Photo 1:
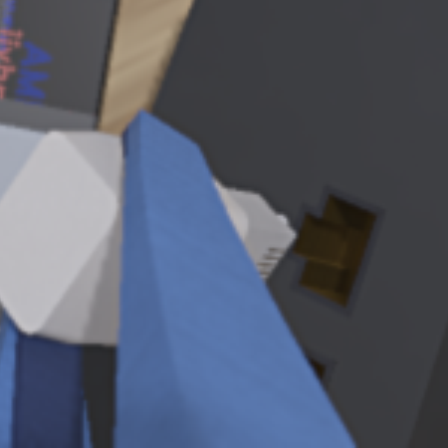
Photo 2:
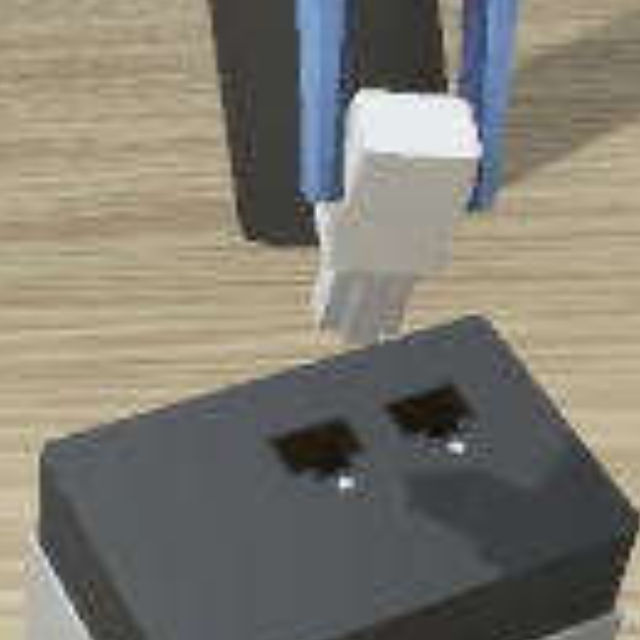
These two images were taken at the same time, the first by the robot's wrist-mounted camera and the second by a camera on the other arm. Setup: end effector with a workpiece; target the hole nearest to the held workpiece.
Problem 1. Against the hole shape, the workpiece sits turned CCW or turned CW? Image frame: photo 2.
CW

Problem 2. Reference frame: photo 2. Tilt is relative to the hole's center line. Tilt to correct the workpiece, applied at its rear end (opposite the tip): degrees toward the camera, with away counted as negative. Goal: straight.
-2°

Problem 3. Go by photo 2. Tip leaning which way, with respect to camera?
Away from the camera.

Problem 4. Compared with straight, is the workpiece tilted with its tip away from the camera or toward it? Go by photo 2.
It's tilted with its tip away from the camera.

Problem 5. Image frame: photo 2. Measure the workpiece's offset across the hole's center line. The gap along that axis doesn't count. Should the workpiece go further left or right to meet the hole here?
left

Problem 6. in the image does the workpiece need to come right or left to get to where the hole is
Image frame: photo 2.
left

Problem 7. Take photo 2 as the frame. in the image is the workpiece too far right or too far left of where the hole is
too far right

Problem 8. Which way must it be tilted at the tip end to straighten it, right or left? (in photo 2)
right

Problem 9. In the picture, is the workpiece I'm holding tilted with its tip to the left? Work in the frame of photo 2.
Yes

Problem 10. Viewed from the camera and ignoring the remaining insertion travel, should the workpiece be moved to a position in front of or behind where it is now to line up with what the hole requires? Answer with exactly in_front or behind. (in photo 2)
in_front
